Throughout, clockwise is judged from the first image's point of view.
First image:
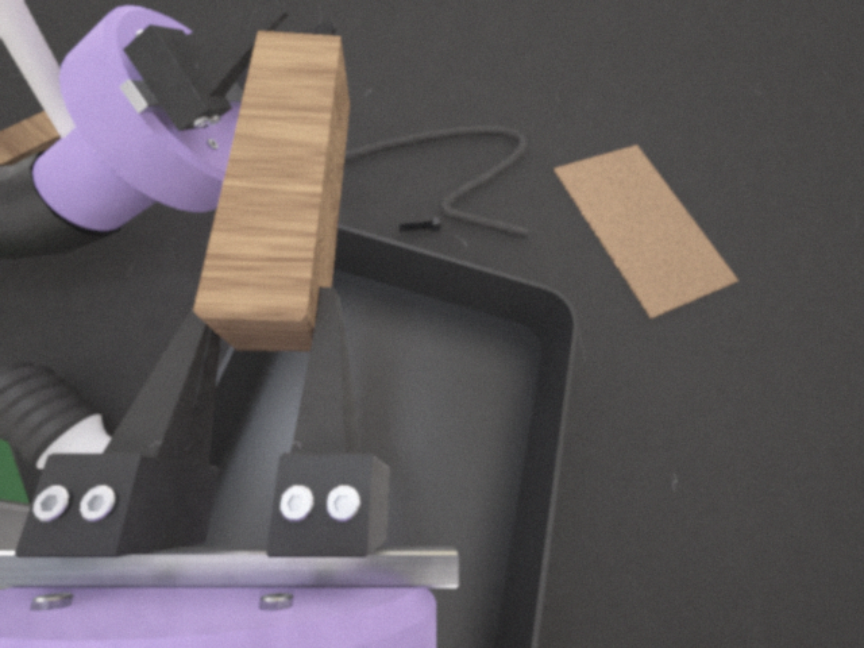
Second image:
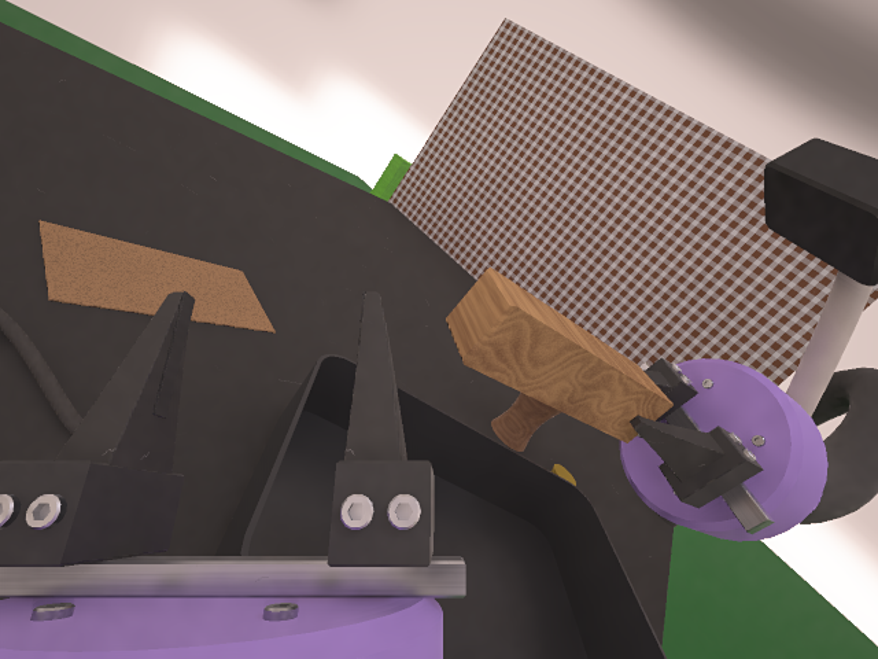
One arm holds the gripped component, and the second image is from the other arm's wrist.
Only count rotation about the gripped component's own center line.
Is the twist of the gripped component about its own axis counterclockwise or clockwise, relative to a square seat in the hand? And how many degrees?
clockwise, 4.1°
